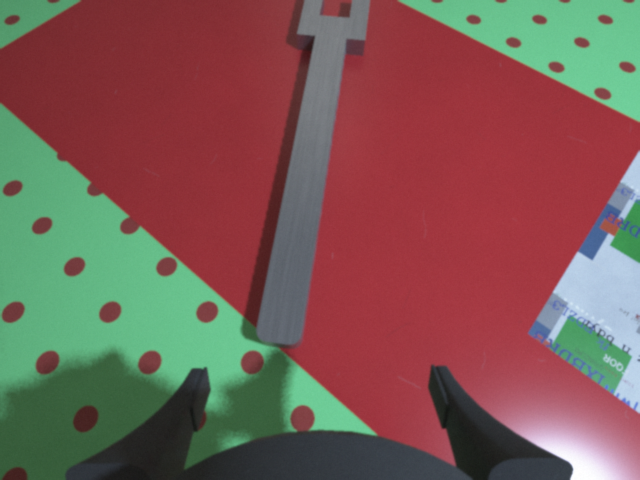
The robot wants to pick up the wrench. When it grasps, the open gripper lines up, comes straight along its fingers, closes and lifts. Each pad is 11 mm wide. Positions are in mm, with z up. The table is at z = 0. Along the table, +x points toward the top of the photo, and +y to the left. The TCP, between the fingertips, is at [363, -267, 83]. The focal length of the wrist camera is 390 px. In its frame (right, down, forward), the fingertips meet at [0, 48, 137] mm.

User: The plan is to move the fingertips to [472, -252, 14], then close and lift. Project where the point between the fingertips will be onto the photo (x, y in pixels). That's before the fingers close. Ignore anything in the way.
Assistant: [294, 205]

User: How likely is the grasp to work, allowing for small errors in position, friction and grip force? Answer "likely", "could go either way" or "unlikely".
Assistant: could go either way
